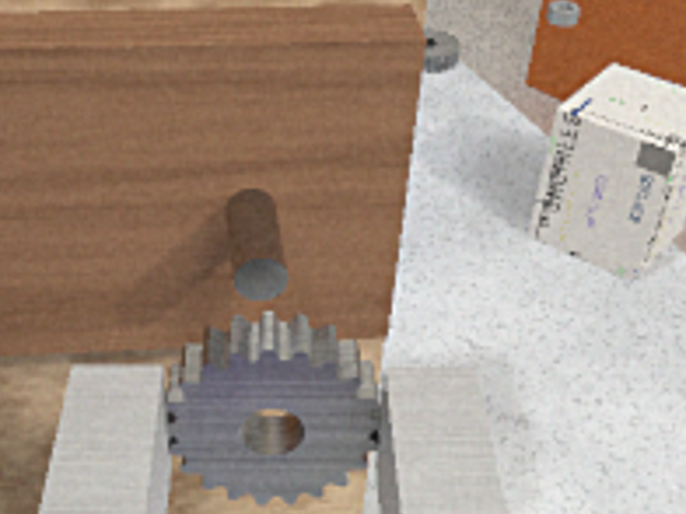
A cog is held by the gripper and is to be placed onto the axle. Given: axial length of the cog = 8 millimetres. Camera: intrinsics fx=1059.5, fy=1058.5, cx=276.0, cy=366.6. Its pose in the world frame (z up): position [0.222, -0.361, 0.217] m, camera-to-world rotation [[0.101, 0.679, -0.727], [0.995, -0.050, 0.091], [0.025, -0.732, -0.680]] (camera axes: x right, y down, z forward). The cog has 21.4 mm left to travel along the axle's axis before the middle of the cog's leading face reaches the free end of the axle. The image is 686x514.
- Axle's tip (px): (261, 279)
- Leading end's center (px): (272, 393)
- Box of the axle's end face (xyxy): [234, 258, 288, 301]
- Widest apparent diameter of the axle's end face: 55 px
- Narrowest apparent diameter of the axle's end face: 43 px
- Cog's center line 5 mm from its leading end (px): (272, 419)
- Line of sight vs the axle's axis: 38.6°
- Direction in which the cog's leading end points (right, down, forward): [0.00, -0.66, 0.75]
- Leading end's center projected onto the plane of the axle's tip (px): (259, 295)
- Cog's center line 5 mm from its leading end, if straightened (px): (276, 420)
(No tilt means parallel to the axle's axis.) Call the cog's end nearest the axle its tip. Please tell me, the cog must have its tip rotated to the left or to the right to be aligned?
To the left.
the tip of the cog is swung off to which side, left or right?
right
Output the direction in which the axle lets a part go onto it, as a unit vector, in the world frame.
[-1.00, 0.00, 0.00]
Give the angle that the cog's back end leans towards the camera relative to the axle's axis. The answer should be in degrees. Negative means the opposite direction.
+2.4
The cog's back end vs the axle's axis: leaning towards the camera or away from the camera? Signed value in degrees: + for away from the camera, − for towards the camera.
-2.4
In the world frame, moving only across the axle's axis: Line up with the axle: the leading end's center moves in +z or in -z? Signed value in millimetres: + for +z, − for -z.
+3
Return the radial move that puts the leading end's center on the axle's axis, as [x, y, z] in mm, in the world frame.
[0.0, 0.3, 3.0]
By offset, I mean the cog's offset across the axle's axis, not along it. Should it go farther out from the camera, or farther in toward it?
Farther in toward the camera, 3 mm.
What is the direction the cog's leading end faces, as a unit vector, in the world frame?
[-0.99, 0.10, -0.03]
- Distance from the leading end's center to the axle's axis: 3 mm
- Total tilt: 6.1°
